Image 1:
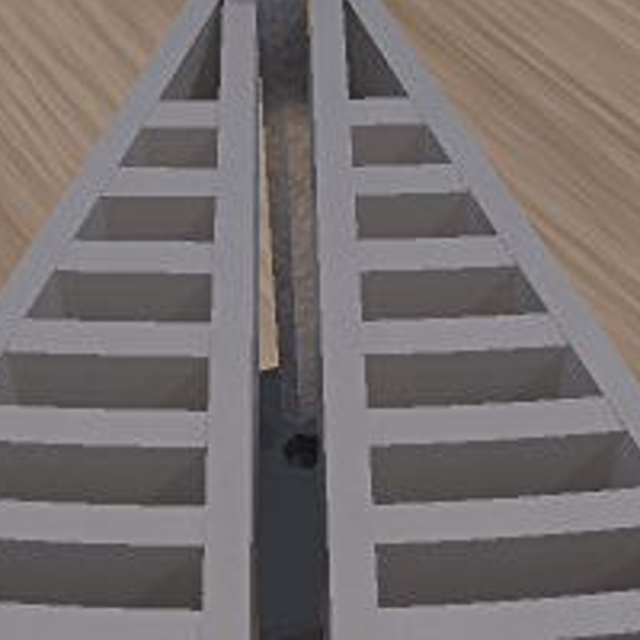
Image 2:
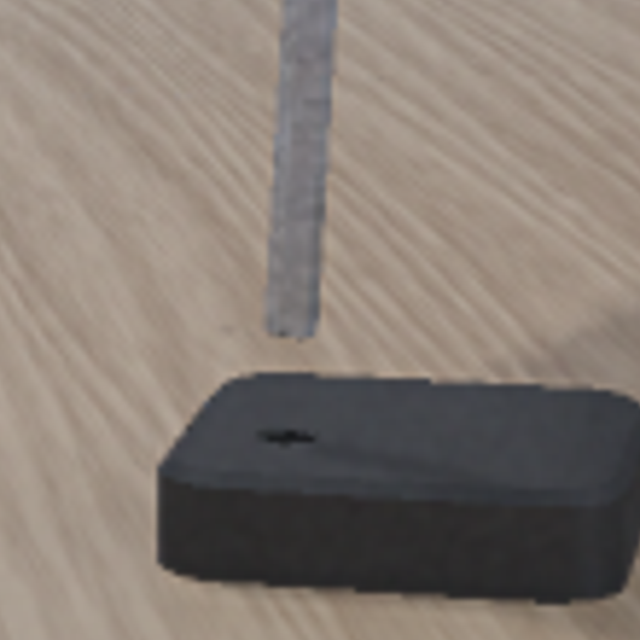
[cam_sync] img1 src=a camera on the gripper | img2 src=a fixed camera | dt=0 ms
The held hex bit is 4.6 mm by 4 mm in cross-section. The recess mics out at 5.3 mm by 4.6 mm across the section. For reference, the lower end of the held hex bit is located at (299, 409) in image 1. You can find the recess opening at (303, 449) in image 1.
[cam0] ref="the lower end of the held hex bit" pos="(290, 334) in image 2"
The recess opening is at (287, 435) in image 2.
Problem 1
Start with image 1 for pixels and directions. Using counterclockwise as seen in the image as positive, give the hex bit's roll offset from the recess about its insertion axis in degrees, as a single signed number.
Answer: -17

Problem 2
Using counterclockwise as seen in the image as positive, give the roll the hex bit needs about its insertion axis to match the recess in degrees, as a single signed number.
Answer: 17

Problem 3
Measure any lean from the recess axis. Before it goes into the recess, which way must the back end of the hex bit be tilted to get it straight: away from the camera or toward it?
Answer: The back end must be tilted 4° away from the camera.

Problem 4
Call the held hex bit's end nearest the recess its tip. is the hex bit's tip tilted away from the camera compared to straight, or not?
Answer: yes

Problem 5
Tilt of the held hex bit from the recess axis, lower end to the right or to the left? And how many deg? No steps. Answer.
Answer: 1 deg right

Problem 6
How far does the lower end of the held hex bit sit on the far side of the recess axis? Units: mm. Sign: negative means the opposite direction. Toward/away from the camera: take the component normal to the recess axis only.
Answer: 0.5

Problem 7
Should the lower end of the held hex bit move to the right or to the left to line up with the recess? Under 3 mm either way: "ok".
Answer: ok
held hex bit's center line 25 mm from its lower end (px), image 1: (294, 304)
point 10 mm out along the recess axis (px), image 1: (303, 409)
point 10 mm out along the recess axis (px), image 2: (288, 322)
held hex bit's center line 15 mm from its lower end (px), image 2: (300, 161)
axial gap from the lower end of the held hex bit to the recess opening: 9.1 mm
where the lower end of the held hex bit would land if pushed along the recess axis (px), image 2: (289, 437)
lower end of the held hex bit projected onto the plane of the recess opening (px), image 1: (299, 446)

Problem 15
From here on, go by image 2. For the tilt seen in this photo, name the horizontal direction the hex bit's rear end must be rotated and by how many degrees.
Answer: Left, 3°

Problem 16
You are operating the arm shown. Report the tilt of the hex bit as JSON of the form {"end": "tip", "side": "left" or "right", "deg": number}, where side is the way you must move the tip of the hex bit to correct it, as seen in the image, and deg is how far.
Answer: {"end": "tip", "side": "right", "deg": 3}
